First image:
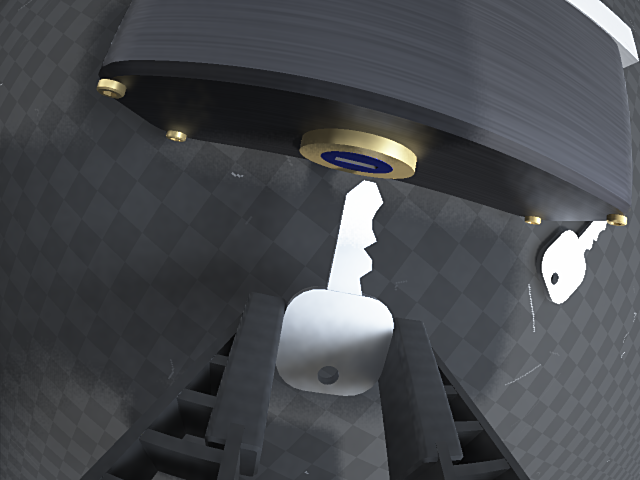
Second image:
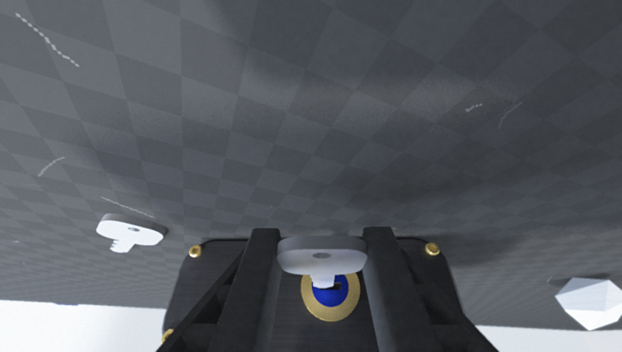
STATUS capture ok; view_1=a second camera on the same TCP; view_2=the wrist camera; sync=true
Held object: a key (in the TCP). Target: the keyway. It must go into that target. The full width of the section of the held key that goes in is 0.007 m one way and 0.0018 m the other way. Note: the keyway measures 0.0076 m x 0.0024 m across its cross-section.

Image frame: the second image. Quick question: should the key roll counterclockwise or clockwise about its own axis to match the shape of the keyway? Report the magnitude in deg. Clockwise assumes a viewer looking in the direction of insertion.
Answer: 0°
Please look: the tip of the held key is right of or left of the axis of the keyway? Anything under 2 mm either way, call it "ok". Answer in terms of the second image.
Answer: Left
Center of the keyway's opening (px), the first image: (356, 163)
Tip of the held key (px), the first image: (368, 182)
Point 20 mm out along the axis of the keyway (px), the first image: (333, 274)
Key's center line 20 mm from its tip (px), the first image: (345, 294)
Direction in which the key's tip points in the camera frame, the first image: [0.20, -0.98, -0.03]
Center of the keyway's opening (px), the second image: (330, 286)
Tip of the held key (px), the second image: (322, 284)
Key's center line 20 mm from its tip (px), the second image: (321, 268)
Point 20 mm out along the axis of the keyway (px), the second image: (331, 270)
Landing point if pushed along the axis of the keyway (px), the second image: (322, 286)
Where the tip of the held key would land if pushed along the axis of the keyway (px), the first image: (371, 166)
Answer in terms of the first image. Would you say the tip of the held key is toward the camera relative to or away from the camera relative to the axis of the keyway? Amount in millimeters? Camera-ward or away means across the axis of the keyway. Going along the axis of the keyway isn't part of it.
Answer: Away, 0.3 mm
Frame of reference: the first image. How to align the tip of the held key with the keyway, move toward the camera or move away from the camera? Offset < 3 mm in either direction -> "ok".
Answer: ok
